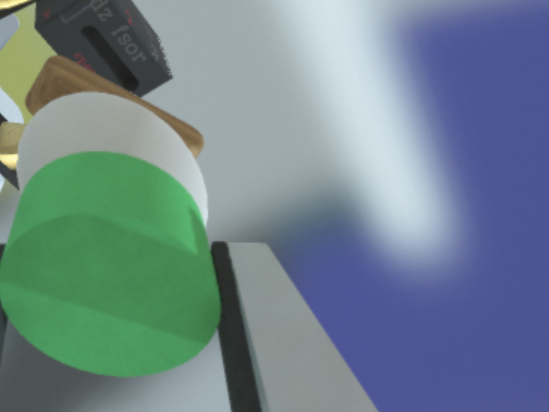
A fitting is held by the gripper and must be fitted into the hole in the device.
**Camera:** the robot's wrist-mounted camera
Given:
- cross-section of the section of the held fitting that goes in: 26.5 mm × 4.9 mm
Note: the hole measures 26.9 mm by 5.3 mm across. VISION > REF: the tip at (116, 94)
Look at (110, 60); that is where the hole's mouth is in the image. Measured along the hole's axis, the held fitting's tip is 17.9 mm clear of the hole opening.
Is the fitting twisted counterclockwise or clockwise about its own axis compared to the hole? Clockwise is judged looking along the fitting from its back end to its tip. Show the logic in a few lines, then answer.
Across its tip, its midline runs from (76, 72) to (156, 115)
Matched to the hole, that would run from (89, 58) to (142, 128)
So it's rolled about 25° counterclockwise
Answer: counterclockwise
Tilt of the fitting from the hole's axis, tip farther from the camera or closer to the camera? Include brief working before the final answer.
If it were straight, the fitting would be seen about 34° from end-on
It's seen about 23° from end-on
Its back end leans 34 - 23 = 11° closer to the camera, so its tip points farther from the camera
Answer: farther
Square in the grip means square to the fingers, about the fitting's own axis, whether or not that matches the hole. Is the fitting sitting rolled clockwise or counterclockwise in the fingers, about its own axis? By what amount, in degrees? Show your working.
Across its tip, its midline runs from (76, 72) to (156, 115)
Square in the fingers, that would run from (70, 94) to (162, 94)
So it's rolled about 30° clockwise
Answer: clockwise, 30°
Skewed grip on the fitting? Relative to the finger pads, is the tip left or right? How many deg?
right, 1°
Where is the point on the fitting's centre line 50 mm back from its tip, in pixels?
(113, 202)
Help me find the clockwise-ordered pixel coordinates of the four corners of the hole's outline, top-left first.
(76, 33), (92, 23), (142, 85), (127, 94)
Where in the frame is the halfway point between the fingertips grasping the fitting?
(111, 255)
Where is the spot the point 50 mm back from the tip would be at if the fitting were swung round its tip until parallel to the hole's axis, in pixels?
(142, 239)
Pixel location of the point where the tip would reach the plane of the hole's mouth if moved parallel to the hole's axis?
(110, 60)
